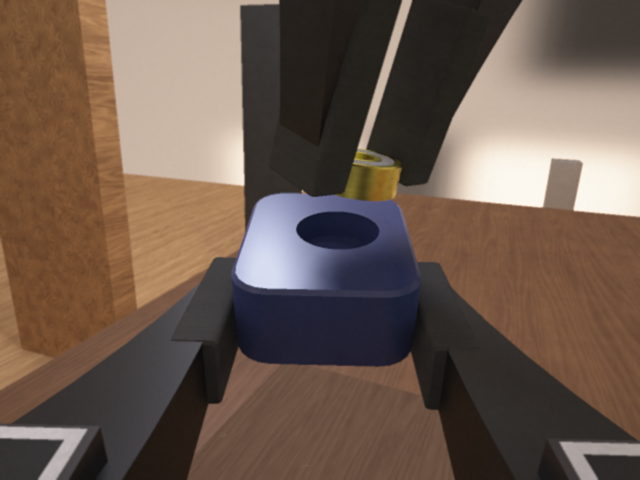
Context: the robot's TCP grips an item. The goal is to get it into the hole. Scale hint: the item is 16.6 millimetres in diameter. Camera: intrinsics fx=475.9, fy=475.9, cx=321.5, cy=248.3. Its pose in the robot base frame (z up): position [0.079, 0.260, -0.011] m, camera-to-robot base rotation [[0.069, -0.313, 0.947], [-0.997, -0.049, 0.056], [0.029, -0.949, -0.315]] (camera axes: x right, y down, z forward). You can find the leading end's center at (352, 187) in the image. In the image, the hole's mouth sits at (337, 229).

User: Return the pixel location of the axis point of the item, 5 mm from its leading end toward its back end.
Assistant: (357, 161)
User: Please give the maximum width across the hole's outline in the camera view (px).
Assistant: 83 px
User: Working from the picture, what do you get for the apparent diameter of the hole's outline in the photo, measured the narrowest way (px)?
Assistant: 38 px
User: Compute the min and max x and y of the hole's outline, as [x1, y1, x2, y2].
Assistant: [296, 211, 379, 249]
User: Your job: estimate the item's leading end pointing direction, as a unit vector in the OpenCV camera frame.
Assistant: [-0.16, 0.91, 0.38]
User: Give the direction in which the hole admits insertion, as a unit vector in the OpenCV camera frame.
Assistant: [-0.02, 0.87, 0.49]
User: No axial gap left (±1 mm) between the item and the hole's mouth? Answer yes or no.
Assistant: no
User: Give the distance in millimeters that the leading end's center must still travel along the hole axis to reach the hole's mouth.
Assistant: 10.3 mm
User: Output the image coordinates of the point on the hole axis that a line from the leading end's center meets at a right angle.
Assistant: (339, 182)
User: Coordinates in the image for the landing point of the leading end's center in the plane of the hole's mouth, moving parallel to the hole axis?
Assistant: (349, 234)
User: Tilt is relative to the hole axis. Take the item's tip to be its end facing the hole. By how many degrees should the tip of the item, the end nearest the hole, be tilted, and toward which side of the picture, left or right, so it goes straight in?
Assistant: 8° to the right
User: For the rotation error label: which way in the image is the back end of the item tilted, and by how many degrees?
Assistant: Right, 8°
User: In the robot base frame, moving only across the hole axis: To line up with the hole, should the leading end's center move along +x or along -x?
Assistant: +x
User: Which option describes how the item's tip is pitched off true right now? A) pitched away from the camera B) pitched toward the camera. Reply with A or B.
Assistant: B
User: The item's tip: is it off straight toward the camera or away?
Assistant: Toward, by 7°.
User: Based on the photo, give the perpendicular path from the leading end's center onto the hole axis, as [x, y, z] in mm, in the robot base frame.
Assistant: [2.2, 2.6, 0.4]
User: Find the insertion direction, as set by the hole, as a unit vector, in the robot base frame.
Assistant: [0.20, 0.00, -0.98]
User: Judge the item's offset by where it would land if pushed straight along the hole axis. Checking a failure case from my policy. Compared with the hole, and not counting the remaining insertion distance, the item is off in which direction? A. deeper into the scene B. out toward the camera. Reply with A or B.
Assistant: B
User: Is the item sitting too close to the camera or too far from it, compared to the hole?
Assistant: Too close
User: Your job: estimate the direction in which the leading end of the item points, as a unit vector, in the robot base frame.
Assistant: [0.06, 0.13, -0.99]
